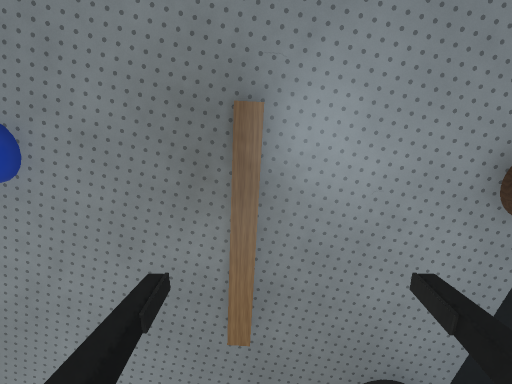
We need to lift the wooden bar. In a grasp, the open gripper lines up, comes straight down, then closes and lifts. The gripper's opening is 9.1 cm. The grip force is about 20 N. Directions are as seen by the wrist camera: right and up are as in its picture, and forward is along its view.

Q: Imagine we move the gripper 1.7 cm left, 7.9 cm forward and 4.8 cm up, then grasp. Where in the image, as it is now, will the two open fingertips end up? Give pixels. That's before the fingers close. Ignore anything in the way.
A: [183, 172] and [315, 171]

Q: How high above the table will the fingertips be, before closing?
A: 2.5 cm

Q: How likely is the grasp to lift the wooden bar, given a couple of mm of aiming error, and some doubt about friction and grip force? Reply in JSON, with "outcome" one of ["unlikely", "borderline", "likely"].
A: {"outcome": "unlikely"}

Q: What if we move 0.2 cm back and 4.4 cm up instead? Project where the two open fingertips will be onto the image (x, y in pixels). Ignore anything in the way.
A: [167, 166] and [414, 163]

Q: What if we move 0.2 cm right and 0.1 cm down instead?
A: [175, 282] and [415, 282]

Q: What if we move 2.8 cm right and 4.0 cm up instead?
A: [241, 176] and [483, 174]

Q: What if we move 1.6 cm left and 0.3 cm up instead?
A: [128, 271] and [367, 271]

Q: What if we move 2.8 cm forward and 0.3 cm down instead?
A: [189, 267] and [375, 267]

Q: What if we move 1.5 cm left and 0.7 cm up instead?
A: [131, 261] and [371, 261]
